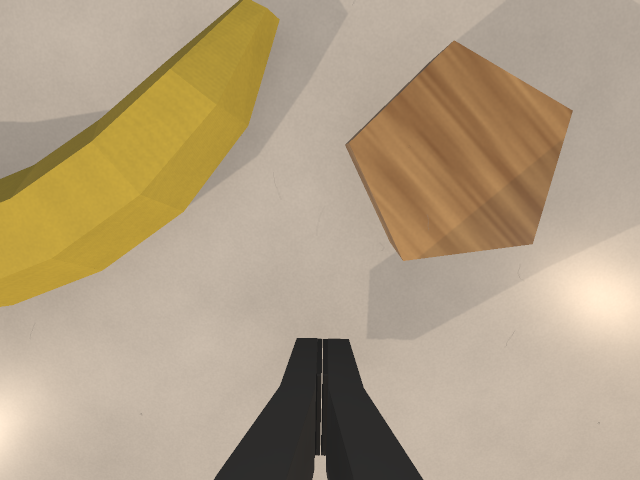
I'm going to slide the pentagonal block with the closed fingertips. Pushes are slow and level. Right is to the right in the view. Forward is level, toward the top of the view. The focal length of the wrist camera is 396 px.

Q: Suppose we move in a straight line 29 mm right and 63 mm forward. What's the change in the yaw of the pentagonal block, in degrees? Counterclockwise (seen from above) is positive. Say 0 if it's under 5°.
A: -15

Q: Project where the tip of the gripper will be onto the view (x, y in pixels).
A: (439, 140)

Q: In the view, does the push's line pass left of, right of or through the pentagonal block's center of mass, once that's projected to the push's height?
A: Left of it
